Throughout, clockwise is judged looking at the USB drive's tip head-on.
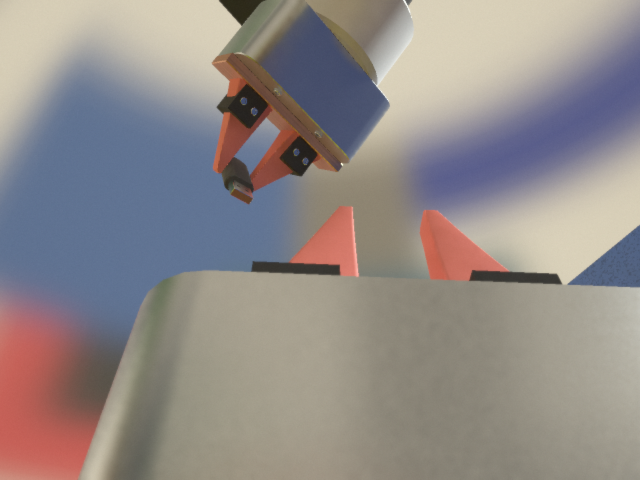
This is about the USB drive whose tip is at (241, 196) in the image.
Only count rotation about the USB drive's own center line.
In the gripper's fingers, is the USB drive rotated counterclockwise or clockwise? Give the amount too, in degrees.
12 degrees counterclockwise
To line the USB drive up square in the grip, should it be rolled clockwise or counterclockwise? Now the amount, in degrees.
12 degrees clockwise
